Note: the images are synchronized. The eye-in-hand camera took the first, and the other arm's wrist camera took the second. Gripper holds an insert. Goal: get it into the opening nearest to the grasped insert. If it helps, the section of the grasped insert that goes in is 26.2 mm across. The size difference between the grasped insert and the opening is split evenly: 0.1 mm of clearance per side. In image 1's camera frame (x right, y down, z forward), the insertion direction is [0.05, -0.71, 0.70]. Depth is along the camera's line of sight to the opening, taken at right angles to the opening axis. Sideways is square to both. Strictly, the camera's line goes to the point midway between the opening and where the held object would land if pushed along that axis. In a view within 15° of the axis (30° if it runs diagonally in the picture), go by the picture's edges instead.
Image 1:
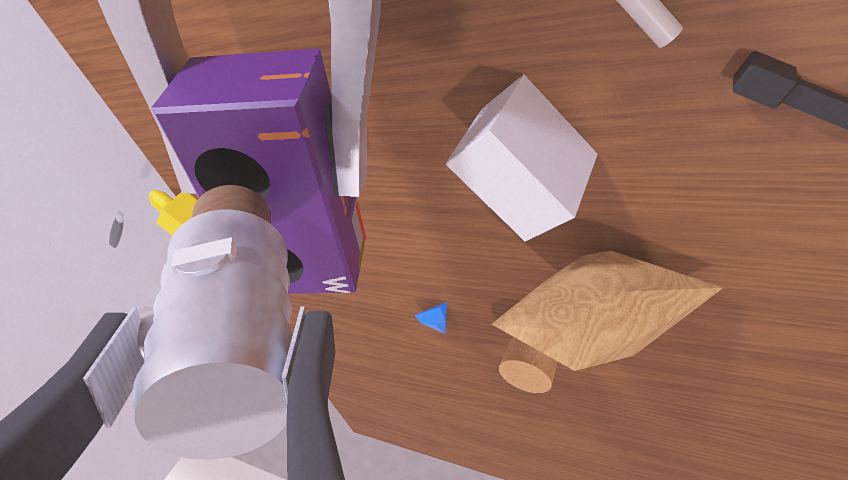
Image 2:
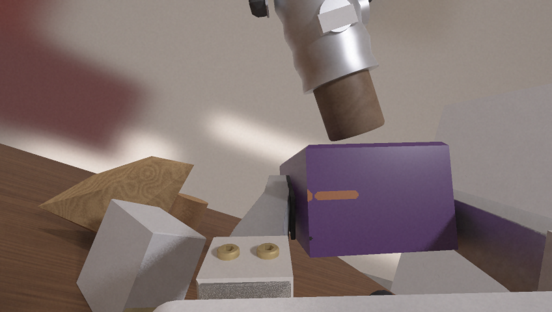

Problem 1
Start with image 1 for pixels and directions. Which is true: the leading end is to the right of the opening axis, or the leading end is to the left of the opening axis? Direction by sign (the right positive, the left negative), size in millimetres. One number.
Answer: +5.4

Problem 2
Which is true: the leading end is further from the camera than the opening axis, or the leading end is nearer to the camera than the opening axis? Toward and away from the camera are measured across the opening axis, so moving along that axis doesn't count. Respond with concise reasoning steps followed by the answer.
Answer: Image 1: leading end at [233, 216], opening at [232, 178]
Image 2: leading end at [356, 132], opening at [365, 151]
Let g be the gap along the axis, d the offset away from image 1's camera, and s the offset to the right in image 1
s ≈ 5.4 mm
In image 1 it looks 11.9 mm out along the axis: 0.7 g + 0.71 d - 0.01 s = 11.9
In image 2 it looks 9.1 mm out along the axis: 1.0 g - 0.09 d - 0.02 s = 9.1
Solving: g = 9.8 mm, d = 7.1 mm
Answer: Further

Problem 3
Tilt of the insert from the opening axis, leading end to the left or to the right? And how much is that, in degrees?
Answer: Left, 9°

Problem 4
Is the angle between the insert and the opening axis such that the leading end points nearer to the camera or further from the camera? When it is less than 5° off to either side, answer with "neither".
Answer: Further

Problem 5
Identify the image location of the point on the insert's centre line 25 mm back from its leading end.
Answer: [229, 257]

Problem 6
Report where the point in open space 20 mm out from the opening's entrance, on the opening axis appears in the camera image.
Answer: [213, 217]

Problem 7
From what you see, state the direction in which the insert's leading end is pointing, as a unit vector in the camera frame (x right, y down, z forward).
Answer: [-0.25, -0.55, 0.80]

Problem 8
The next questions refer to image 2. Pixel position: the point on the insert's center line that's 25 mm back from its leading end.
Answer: [340, 81]

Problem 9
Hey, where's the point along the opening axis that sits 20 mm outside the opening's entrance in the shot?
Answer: [362, 106]

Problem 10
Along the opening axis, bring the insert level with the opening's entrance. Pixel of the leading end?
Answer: [358, 153]

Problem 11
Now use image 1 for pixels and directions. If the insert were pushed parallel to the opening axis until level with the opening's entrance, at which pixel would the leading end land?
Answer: [241, 197]
